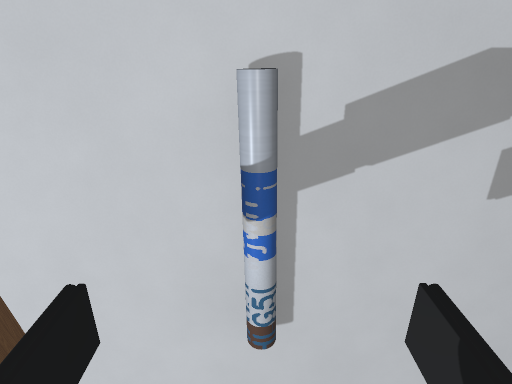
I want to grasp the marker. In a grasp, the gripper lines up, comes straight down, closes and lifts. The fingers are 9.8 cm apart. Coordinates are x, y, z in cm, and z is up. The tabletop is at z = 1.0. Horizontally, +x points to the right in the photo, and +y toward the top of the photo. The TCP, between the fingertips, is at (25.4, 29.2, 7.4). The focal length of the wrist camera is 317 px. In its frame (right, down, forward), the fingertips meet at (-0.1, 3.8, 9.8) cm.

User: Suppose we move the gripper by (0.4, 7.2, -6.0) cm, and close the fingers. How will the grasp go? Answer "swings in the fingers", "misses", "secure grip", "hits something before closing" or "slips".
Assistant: secure grip

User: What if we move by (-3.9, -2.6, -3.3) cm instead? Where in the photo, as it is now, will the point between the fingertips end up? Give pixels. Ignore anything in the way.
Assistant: (162, 305)

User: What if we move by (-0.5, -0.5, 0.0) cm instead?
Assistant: (236, 326)
